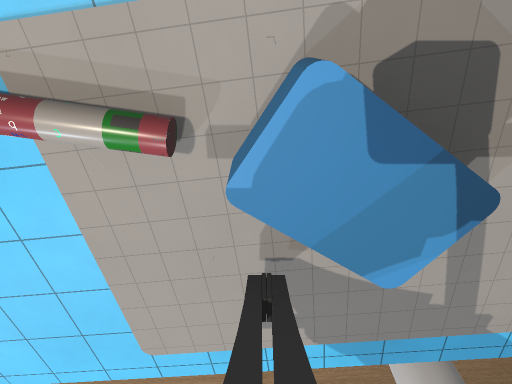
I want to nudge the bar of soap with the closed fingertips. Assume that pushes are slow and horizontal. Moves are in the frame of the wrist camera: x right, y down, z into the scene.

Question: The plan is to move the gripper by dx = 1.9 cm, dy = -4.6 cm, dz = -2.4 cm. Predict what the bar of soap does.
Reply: It slides, and turns clockwise by about 15° (seen from above).

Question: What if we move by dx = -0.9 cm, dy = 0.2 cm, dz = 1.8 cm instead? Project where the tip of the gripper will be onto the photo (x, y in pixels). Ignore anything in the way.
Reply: (248, 276)

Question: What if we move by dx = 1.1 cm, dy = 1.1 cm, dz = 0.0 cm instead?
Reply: (287, 306)
